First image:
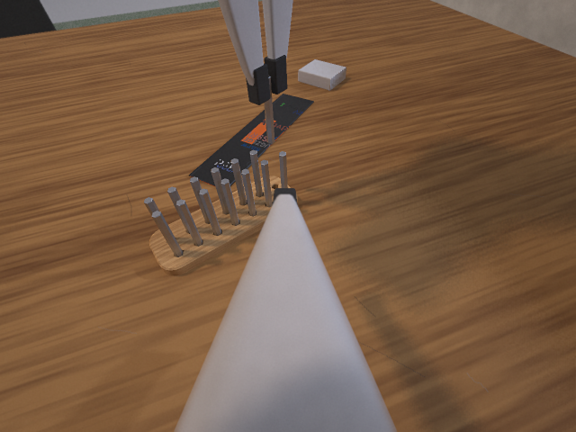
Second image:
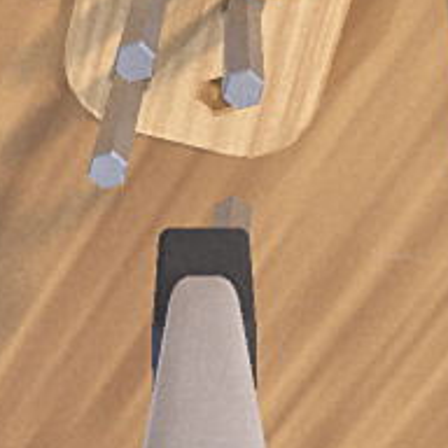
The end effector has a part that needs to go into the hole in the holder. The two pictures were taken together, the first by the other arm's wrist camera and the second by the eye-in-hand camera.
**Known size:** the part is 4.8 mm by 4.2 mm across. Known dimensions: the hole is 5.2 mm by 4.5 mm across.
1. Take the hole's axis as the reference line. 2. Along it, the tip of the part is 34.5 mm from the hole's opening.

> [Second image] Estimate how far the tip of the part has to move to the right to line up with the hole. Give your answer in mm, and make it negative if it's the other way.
-2
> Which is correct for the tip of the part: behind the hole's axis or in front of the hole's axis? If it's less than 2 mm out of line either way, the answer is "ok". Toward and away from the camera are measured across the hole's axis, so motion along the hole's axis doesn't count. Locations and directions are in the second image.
behind
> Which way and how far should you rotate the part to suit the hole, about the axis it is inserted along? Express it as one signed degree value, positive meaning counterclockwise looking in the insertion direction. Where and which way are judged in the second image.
-15°
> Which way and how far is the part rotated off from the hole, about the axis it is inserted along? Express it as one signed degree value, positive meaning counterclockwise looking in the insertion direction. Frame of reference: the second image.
+15°
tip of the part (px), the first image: [271, 141]
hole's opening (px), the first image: [275, 186]
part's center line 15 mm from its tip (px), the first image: [269, 121]
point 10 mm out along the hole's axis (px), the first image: [274, 175]
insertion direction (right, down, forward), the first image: [0.04, 0.64, 0.77]
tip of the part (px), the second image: [233, 214]
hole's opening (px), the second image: [217, 95]
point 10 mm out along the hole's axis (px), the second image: [216, 120]
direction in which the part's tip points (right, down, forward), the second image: [0.07, -0.35, 0.93]
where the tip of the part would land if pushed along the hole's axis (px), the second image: [233, 112]
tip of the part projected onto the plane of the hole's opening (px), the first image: [274, 182]
